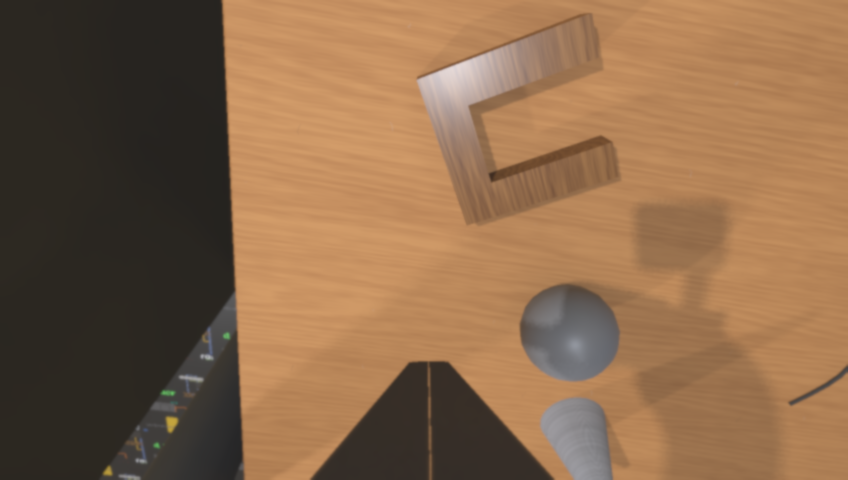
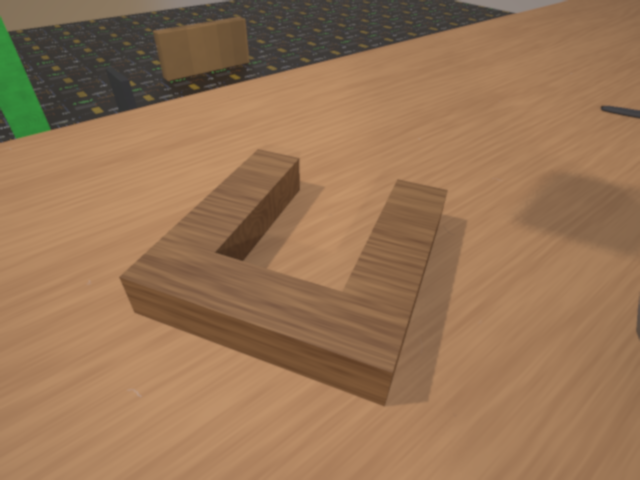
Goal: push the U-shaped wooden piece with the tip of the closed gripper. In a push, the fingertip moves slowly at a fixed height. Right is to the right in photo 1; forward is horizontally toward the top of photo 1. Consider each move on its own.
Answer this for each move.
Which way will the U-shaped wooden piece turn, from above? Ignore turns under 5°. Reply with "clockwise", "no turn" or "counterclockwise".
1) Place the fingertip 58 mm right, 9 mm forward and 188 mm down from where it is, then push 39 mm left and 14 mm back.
clockwise
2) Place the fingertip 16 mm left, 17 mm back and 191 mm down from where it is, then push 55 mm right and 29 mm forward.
no turn
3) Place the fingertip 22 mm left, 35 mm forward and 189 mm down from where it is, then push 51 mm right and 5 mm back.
clockwise
